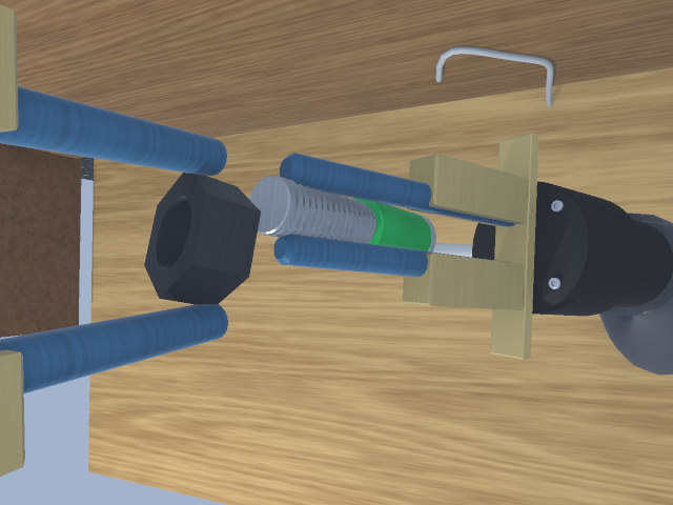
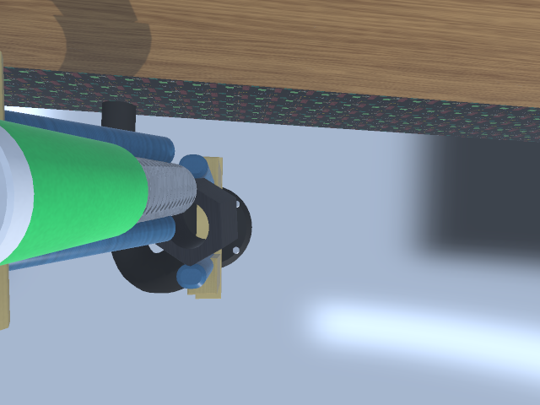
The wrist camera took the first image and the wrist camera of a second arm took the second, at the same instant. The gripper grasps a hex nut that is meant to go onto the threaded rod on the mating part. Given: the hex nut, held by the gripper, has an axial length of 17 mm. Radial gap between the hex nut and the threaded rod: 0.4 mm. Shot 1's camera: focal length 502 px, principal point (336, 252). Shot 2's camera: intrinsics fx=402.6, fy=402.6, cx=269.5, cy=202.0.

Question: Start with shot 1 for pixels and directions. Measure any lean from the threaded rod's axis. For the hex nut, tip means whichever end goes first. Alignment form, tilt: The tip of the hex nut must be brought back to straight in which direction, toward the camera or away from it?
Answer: The tip must be brought back 12° away from the camera.
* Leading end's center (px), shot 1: (226, 246)
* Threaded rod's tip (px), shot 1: (267, 204)
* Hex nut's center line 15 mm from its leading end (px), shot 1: (179, 233)
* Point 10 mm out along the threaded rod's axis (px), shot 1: (243, 198)
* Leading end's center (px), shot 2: (186, 224)
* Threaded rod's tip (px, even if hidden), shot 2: (172, 189)
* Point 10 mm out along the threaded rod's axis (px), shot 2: (181, 188)
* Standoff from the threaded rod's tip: 14.8 mm
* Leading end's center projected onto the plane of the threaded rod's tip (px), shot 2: (174, 228)
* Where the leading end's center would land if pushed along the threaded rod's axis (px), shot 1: (262, 251)
